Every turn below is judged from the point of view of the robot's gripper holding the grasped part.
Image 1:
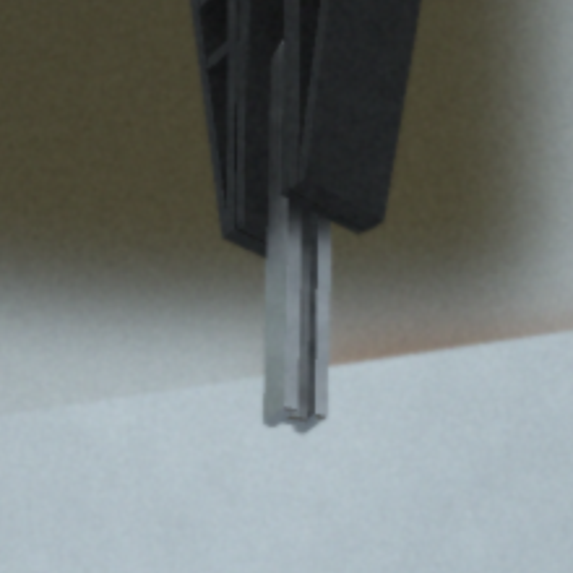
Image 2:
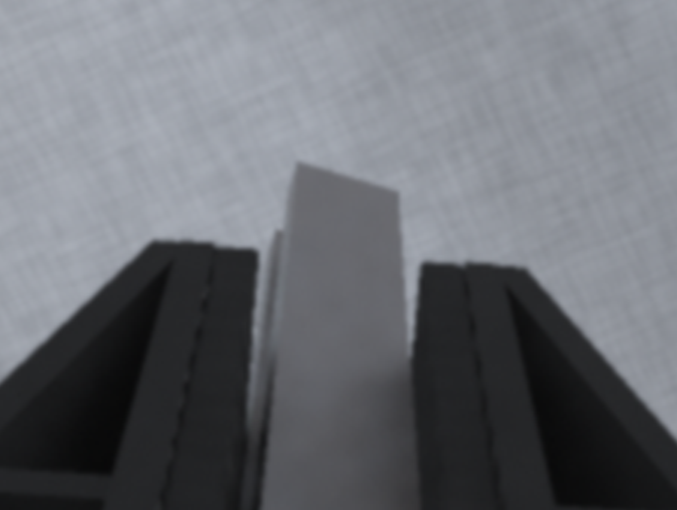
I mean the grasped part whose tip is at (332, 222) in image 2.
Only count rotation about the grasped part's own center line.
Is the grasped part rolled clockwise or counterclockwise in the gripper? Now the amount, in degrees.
Clockwise, 13 deg
